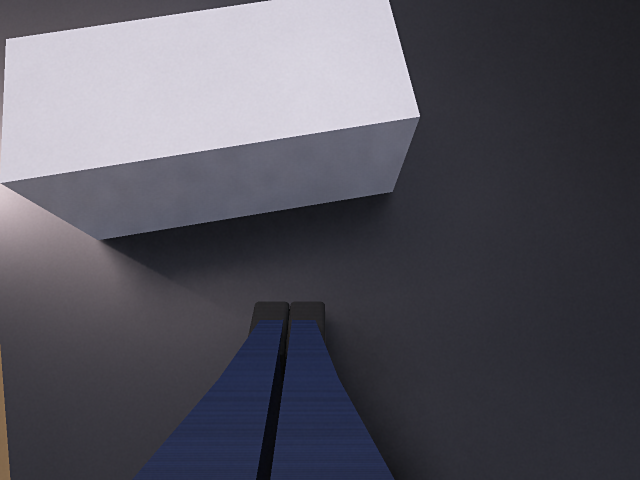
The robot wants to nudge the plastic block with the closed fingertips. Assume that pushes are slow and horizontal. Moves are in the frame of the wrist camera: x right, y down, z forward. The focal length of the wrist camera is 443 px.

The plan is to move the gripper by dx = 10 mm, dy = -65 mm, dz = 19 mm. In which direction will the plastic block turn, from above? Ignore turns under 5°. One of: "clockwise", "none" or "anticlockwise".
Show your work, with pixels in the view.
The push goes from (290, 316) to (323, 107).
In the view, it goes mostly up.
The center of mass is at (225, 125). Projected to the push's height, it's at (237, 154).
The push's line passes right of the center of mass.
Pushing up, right of the center of mass, turns it counterclockwise.
Answer: anticlockwise

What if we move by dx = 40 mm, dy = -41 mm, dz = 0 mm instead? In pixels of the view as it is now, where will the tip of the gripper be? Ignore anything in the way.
(431, 170)
